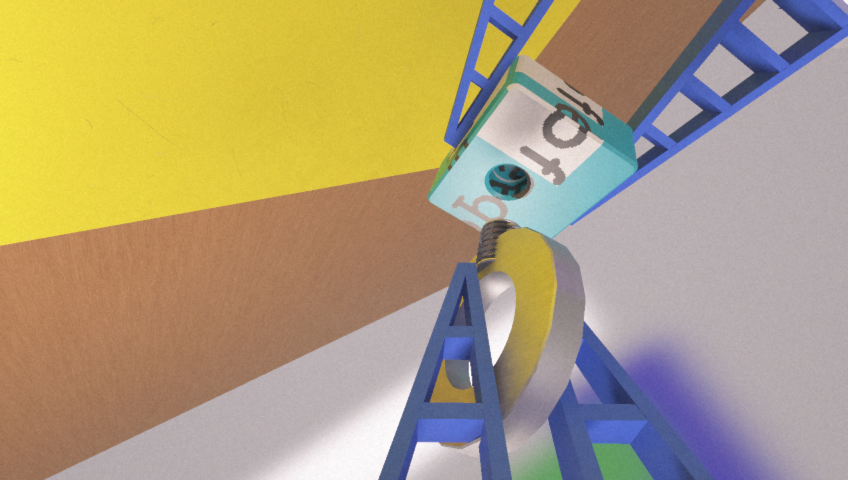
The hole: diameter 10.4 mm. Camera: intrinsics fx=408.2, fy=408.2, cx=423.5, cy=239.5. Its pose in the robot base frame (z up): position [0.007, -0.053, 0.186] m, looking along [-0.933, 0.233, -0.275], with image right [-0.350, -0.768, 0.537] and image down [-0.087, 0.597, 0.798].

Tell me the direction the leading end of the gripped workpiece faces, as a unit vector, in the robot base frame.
[-0.57, -0.48, -0.67]

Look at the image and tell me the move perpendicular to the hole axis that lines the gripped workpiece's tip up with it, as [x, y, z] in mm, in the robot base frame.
[-1.0, 1.8, -0.3]

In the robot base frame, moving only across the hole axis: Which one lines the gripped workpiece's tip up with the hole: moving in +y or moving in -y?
+y

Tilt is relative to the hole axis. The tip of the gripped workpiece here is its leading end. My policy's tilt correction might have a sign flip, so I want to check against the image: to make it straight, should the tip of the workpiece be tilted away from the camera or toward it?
The tip should be tilted away from the camera.

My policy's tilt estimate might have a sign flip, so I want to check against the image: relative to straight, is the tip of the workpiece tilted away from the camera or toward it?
The tip is tilted toward the camera.

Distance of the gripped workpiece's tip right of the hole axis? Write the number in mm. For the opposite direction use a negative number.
1.2

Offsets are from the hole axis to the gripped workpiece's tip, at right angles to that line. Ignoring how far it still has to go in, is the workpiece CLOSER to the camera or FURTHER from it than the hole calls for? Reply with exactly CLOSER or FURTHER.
CLOSER

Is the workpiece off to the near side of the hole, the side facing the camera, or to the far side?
near

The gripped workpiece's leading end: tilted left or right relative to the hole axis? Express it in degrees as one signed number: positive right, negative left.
-3

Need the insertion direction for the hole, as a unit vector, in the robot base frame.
[-0.66, -0.46, -0.60]
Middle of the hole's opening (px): (507, 182)
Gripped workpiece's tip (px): (502, 231)
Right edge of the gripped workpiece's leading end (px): (523, 234)
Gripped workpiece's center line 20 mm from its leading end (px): (493, 306)
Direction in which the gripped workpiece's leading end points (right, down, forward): [0.21, -0.77, 0.61]
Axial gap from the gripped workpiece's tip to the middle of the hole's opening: 21.0 mm
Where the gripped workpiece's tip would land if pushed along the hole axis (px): (512, 178)
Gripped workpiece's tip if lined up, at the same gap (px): (496, 235)
